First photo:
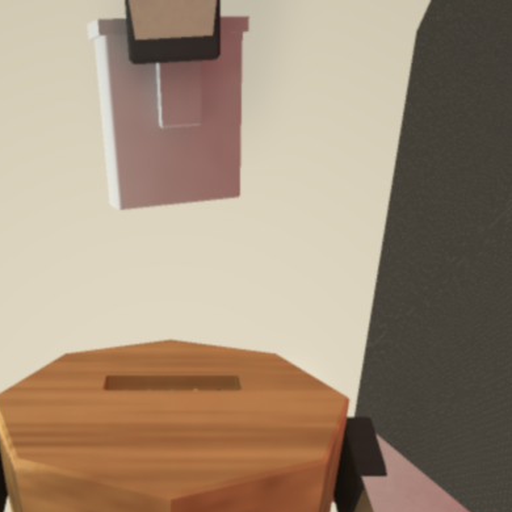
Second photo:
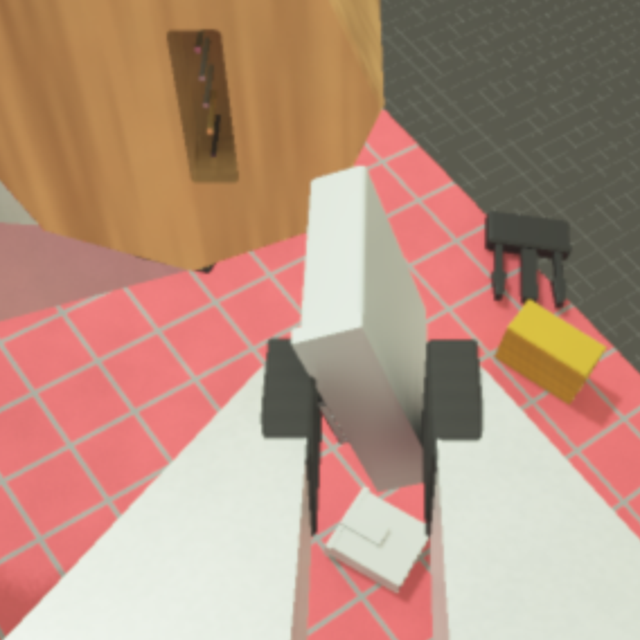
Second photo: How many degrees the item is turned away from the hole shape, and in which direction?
19.6° counterclockwise

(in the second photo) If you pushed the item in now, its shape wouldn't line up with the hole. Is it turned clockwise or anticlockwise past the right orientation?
It's turned anticlockwise past it.

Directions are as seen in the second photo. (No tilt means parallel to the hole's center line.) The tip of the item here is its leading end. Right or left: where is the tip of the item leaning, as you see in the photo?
right

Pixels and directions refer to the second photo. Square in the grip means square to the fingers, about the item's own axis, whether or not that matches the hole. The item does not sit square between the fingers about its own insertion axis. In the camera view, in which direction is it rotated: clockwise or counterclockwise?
Counterclockwise

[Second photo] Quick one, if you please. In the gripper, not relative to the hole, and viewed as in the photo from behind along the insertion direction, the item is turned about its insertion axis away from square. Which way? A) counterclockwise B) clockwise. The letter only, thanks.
A

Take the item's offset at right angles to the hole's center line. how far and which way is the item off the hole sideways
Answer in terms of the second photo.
22 mm right

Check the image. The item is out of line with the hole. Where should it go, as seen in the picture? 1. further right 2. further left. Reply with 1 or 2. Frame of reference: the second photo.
2

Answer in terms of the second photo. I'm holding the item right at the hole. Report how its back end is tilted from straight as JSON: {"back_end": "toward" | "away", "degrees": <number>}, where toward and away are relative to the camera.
{"back_end": "toward", "degrees": 2.6}
